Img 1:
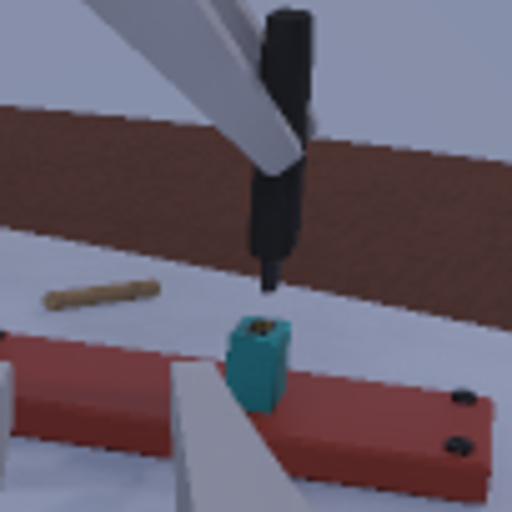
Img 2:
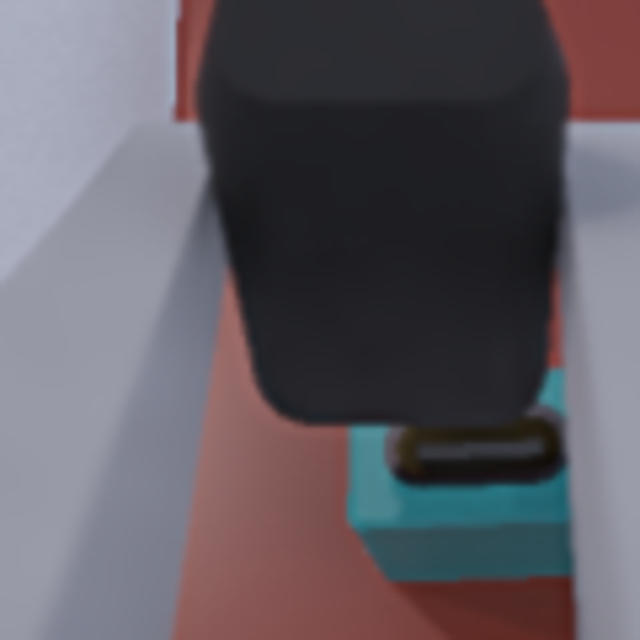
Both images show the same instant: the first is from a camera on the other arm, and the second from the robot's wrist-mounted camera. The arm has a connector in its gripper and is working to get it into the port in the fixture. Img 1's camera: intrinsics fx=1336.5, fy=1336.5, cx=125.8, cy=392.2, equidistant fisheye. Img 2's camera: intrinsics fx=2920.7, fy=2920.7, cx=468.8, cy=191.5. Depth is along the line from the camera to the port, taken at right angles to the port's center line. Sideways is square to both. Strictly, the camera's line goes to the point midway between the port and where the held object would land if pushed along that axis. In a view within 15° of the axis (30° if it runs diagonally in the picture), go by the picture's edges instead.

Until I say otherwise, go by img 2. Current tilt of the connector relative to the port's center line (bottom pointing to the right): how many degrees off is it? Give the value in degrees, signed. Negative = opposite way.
-7
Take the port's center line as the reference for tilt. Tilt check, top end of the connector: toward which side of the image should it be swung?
Left
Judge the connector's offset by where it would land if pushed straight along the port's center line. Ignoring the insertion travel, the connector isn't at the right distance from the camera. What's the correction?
Bring it closer to the camera.
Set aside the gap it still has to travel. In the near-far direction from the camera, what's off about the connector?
It's too far from the camera.
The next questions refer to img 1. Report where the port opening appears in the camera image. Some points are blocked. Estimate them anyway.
[261, 327]
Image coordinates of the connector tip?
[270, 286]
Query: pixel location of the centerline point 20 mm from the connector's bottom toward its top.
[279, 171]
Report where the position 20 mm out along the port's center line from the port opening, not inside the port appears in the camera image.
[271, 209]
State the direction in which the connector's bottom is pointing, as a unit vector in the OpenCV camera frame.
[-0.03, 0.90, 0.43]
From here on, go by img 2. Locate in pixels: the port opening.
[478, 445]
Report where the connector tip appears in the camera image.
[404, 404]
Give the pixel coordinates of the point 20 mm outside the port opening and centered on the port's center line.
[425, 328]
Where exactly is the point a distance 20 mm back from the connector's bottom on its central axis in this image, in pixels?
[394, 269]
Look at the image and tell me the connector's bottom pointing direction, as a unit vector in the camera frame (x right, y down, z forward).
[0.00, 0.37, 0.93]
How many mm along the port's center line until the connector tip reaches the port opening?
6.4 mm
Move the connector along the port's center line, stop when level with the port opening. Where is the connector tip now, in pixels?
[421, 438]
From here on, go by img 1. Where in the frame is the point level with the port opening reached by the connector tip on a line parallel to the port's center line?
[267, 323]
